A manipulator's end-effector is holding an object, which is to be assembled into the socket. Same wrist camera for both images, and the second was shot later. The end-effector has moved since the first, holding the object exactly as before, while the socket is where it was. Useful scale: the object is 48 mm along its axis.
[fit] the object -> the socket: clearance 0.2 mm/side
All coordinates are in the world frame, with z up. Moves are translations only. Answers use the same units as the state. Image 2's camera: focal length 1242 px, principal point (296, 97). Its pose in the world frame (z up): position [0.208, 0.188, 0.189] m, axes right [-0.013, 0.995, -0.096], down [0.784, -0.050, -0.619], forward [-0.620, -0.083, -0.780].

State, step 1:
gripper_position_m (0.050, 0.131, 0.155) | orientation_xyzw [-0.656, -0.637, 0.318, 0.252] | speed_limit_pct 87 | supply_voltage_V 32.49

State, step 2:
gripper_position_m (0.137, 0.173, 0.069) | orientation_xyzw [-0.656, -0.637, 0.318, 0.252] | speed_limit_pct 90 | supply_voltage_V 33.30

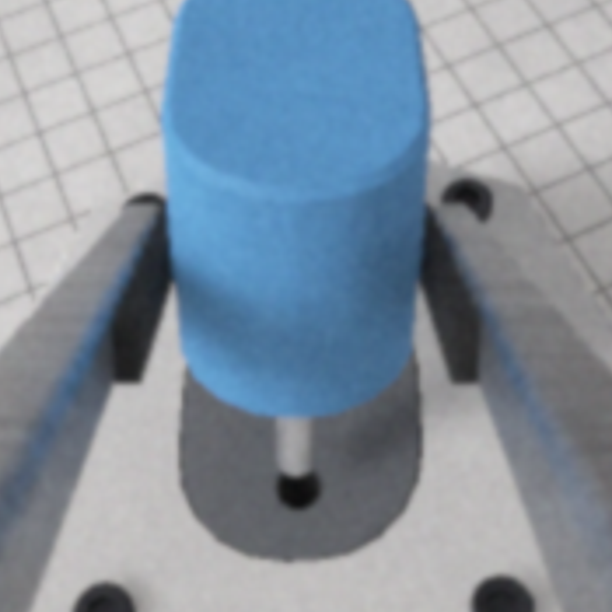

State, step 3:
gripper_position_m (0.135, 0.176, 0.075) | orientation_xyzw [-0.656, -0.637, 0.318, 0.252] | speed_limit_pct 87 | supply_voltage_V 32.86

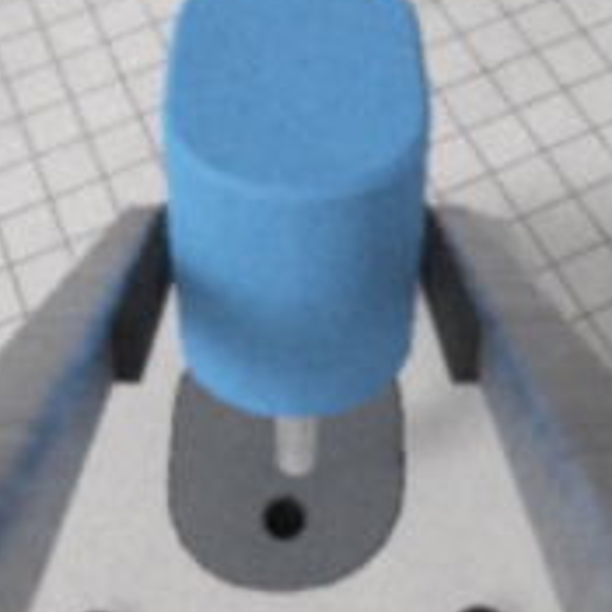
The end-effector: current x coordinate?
0.135
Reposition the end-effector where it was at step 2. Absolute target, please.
(0.137, 0.173, 0.069)
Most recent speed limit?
87%
